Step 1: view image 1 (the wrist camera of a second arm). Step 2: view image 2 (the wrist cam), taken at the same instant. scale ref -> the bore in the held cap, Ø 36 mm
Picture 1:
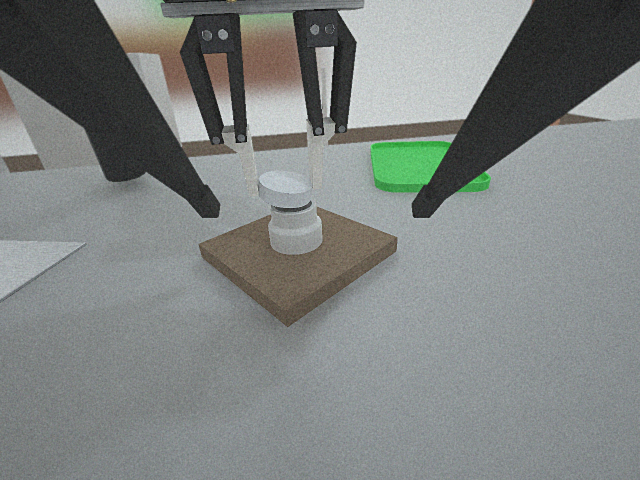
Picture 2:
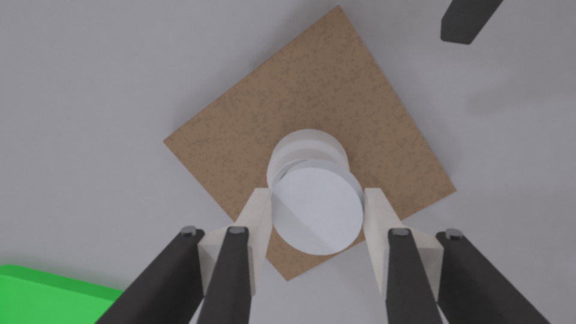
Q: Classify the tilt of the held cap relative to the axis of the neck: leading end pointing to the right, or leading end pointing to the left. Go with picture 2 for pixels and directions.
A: Right

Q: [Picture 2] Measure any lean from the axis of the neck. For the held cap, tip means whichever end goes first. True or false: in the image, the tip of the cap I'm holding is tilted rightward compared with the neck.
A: True
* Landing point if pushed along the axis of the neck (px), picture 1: (285, 205)
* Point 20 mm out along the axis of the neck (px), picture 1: (290, 178)
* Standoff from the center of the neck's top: 7.6 mm
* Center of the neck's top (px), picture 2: (307, 193)

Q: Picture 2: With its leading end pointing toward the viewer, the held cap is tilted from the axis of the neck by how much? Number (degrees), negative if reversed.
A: -5

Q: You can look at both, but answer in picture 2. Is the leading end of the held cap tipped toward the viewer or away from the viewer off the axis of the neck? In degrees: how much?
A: 5° away
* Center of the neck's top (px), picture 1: (293, 204)
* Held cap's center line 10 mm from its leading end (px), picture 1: (286, 183)
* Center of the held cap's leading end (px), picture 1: (284, 195)
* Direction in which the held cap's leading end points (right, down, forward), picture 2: [0.27, -0.29, 0.92]
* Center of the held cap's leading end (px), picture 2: (319, 201)
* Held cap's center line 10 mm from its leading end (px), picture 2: (315, 211)
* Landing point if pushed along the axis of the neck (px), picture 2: (319, 193)
